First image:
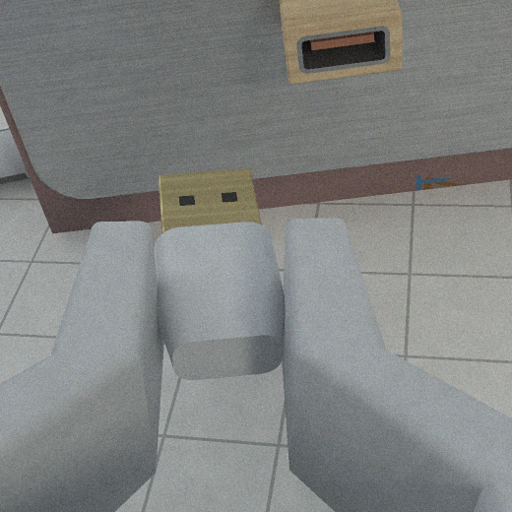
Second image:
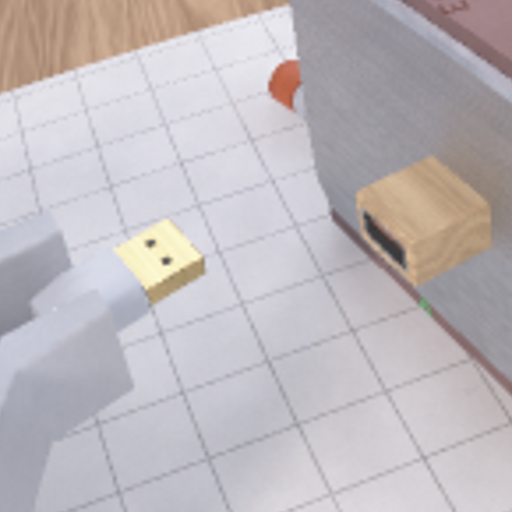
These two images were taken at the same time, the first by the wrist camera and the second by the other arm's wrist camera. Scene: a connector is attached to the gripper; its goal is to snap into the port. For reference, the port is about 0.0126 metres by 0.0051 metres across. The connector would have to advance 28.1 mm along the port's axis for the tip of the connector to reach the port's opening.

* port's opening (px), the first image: (343, 50)
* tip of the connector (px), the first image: (205, 183)
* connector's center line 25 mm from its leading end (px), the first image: (224, 328)
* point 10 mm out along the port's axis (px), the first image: (351, 86)
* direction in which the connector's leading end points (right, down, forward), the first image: [-0.11, -0.68, 0.73]
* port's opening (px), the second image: (384, 239)
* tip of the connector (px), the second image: (187, 245)
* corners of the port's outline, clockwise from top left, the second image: (363, 209), (403, 247), (405, 269), (366, 232)
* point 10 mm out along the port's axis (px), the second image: (335, 264)
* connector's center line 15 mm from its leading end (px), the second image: (115, 287)
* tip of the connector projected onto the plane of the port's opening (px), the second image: (322, 179)
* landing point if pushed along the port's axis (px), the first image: (207, 67)
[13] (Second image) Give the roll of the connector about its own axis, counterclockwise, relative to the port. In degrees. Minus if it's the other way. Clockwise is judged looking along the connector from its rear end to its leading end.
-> -8
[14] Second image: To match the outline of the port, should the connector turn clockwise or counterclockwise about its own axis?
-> counterclockwise
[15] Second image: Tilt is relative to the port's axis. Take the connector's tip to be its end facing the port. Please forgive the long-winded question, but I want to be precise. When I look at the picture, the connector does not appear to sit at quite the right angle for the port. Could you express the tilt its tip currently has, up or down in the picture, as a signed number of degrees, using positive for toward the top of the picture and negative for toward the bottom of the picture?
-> +4°
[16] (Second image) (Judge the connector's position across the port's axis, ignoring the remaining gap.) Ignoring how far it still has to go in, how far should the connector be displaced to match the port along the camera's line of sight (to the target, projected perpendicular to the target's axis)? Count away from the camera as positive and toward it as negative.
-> -15.5 mm
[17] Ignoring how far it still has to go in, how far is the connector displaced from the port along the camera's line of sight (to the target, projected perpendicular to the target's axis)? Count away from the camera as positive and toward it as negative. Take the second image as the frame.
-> +15.5 mm
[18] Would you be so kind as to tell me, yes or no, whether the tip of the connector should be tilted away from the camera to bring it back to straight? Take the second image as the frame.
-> No
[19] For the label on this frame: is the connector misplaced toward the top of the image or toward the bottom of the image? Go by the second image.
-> Top
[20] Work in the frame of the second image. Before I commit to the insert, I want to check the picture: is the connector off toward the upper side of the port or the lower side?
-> It's off toward the upper side in the picture.
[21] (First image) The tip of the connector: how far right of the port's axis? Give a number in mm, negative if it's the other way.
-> -21.1
